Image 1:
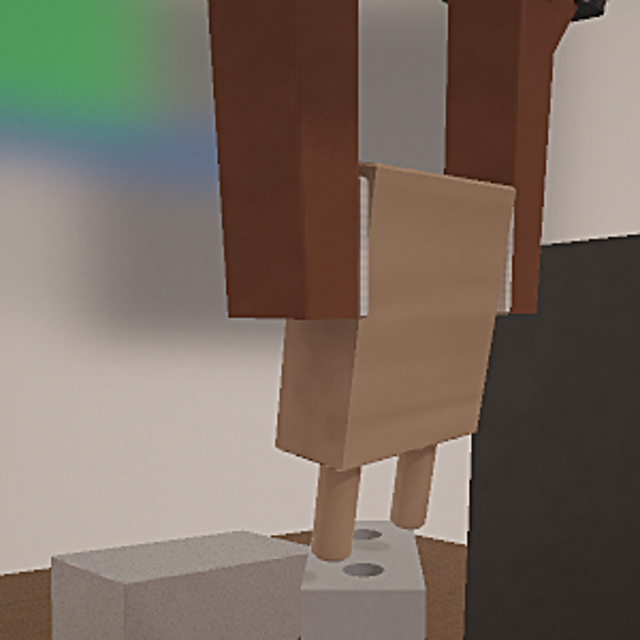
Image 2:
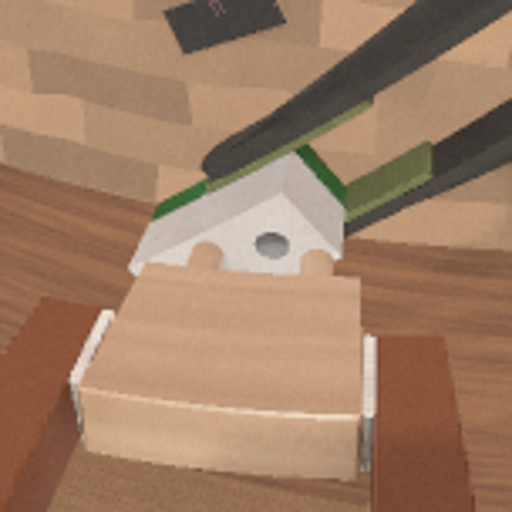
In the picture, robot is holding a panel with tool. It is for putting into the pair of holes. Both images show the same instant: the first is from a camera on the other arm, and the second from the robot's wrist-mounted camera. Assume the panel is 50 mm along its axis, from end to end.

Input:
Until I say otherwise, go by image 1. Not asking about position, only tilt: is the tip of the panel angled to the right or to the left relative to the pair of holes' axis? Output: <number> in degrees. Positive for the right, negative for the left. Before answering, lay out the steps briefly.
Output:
Tip at [371, 538]
50 mm back along its center line: [417, 174]
If it were straight, that would be at [373, 175]
The difference has a component of 42.8 px to the right
At about 7.74 px/mm, that's 42.8 / 7.74 = 5.5 mm
Its tail end leans asin(5.5 / 50) = 6° that way, so its tip points to the left
Answer: -6

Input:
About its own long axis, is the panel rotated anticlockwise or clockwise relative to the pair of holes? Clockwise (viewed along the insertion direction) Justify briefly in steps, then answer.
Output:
Across its tip, its midline runs from [356, 532] to [385, 544]
Matched to the pair of holes, that would run from [352, 536] to [389, 540]
So it's rolled about 37° clockwise
Answer: Clockwise

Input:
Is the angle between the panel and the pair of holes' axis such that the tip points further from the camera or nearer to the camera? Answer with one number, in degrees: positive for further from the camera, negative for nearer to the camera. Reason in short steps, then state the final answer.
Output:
If it were straight, the panel would be seen about 73° from end-on
It's seen about 67° from end-on
Its tail end leans 73 - 67 = 6° nearer to the camera, so its tip points further from the camera
Answer: 6

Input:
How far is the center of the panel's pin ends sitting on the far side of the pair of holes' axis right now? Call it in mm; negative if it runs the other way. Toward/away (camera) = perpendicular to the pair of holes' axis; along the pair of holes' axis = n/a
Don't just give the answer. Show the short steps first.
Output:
Image 1: tip at [371, 538], pair of holes at [363, 550]
Image 2: tip at [262, 257], pair of holes at [231, 265]
Let g be the gap along the axis, d the offset away from image 1's camera, and s the offset to the right in image 1
s ≈ 1.1 mm
In image 1 it looks 1.7 mm out along the axis: 0.95 g + 0.3 d = 1.7
In image 2 it looks 4.6 mm across the axis (right is positive): -0.64 d - 0.77 s = 4.6
Solving: g = 4.5 mm, d = -8.5 mm
Answer: -8.5

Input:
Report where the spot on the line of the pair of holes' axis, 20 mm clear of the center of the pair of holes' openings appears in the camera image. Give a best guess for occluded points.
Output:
[364, 423]

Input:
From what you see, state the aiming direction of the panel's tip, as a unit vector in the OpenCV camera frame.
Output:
[-0.11, 0.94, 0.31]

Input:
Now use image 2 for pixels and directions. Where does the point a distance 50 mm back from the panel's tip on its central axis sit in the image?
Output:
[217, 440]

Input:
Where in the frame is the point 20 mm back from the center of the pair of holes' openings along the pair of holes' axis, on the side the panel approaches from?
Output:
[211, 336]

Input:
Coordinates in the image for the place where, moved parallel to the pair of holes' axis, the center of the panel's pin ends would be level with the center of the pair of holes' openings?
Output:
[265, 243]

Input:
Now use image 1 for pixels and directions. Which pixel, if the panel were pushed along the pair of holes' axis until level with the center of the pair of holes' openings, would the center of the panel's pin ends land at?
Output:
[370, 568]

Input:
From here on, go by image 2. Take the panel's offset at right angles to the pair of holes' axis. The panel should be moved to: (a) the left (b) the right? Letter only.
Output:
a

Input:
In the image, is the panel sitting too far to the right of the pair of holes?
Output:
Yes
